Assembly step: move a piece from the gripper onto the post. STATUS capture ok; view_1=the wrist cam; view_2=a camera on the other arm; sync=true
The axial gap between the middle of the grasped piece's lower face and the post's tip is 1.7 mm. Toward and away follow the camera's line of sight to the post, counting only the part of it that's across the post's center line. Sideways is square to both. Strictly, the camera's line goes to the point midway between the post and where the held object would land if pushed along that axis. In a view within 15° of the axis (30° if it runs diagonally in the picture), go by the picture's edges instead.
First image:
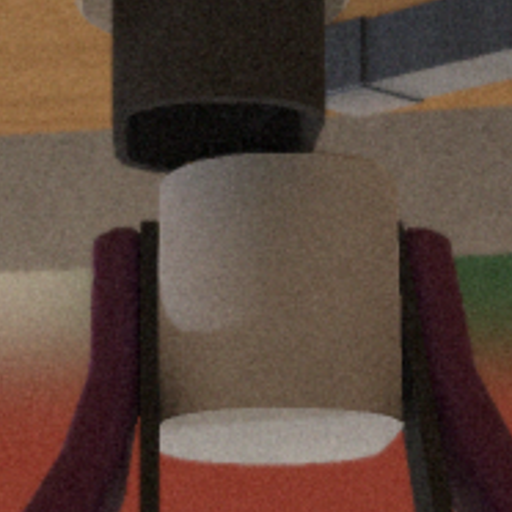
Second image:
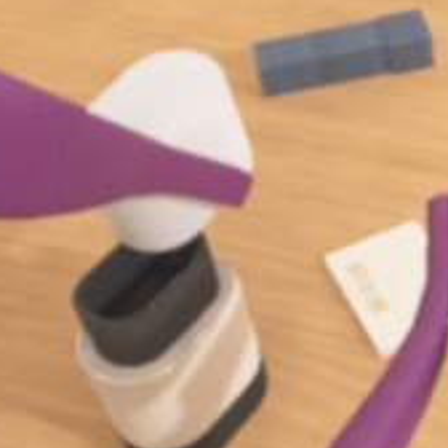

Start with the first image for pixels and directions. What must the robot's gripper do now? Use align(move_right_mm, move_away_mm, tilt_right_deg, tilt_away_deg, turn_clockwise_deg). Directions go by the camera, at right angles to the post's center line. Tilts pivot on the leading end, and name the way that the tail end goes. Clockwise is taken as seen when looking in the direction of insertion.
align(-4.6, -18.2, 0, 6, 0)
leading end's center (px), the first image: (272, 205)
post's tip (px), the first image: (215, 139)
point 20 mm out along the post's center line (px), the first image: (216, 398)
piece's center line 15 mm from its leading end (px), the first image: (274, 373)
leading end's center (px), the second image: (182, 188)
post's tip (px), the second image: (140, 269)
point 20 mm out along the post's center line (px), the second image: (106, 187)
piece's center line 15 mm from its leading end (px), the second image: (156, 133)
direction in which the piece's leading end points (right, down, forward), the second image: [0.10, 0.60, 0.80]
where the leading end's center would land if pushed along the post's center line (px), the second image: (184, 194)
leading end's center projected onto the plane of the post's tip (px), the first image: (272, 186)

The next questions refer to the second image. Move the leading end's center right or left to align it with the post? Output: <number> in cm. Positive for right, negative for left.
-1.2

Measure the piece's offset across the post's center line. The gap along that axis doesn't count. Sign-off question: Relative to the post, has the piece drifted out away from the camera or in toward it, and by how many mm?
Out away from the camera, 15 mm
